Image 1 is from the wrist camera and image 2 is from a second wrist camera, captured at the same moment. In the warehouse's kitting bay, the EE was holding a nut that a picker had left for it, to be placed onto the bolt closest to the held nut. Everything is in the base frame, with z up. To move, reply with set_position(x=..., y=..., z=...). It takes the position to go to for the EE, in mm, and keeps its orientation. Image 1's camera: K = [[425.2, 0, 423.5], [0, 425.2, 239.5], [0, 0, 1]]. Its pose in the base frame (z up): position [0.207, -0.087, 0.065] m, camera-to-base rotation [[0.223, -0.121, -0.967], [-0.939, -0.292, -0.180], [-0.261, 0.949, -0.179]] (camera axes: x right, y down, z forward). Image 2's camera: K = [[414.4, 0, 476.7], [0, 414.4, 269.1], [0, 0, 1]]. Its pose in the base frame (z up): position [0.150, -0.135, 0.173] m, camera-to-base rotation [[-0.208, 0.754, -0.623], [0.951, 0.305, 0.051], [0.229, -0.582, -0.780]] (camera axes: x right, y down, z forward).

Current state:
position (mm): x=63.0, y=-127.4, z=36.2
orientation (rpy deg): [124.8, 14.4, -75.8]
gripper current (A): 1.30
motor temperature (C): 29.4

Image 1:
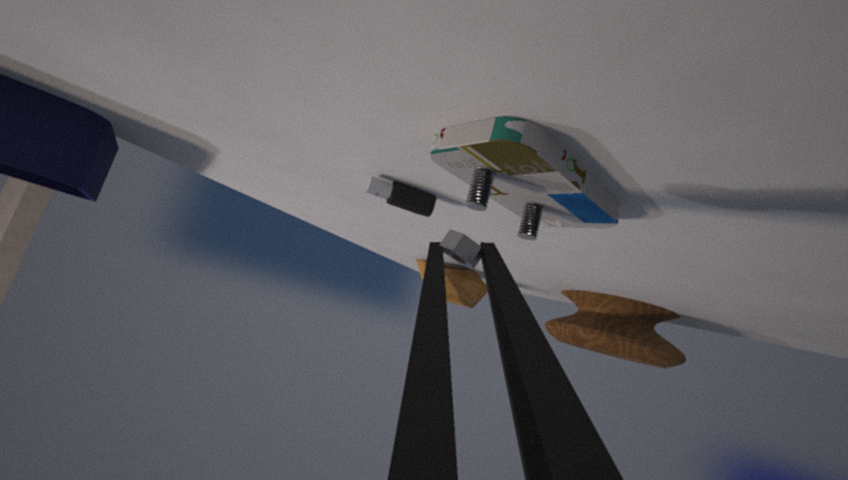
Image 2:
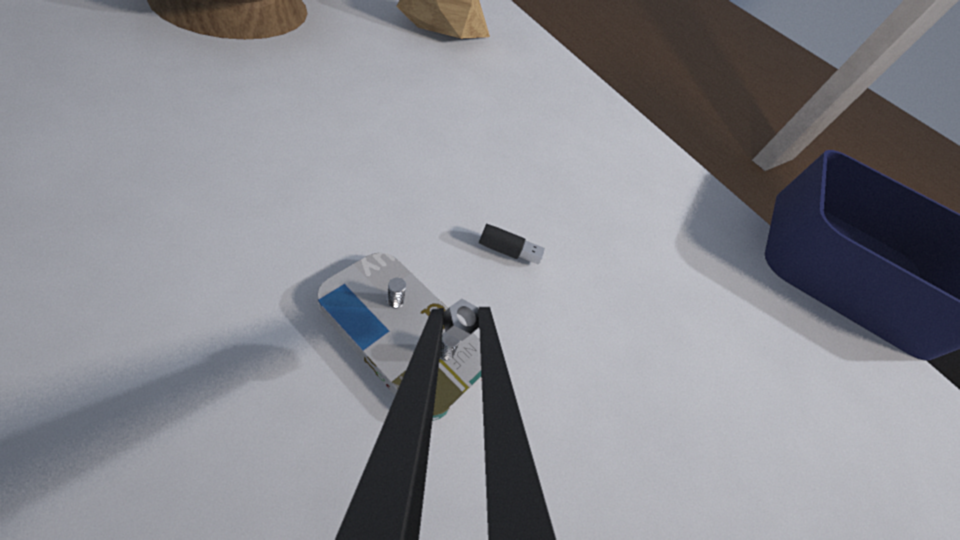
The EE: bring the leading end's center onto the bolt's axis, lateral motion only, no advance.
set_position(x=62.9, y=-127.4, z=36.2)
